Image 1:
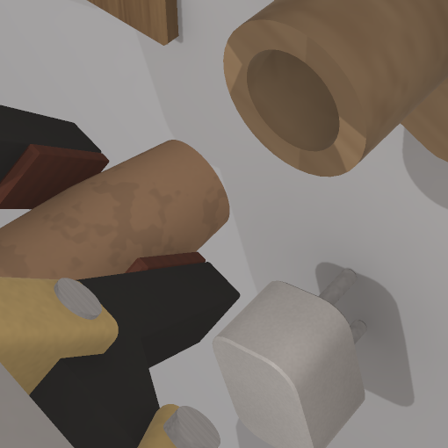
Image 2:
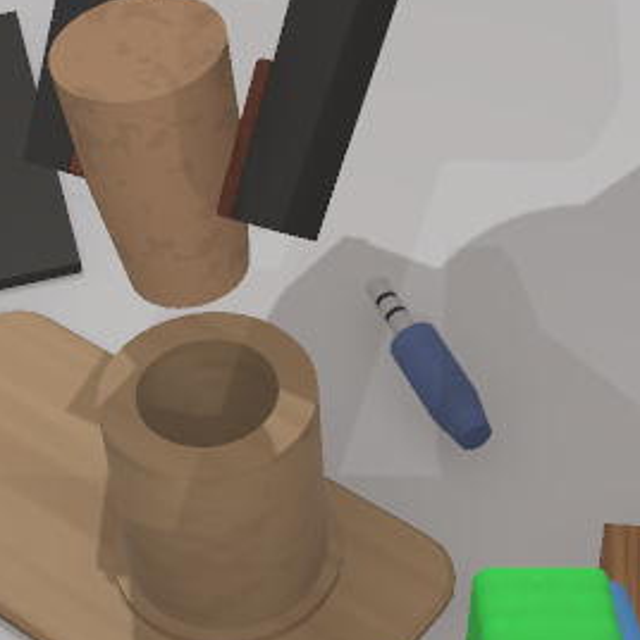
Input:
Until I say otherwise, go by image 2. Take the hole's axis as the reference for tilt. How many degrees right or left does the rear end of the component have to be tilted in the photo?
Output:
4.2° right.

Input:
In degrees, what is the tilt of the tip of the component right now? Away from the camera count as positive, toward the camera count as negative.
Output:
-2.8°

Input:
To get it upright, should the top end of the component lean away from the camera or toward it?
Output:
toward
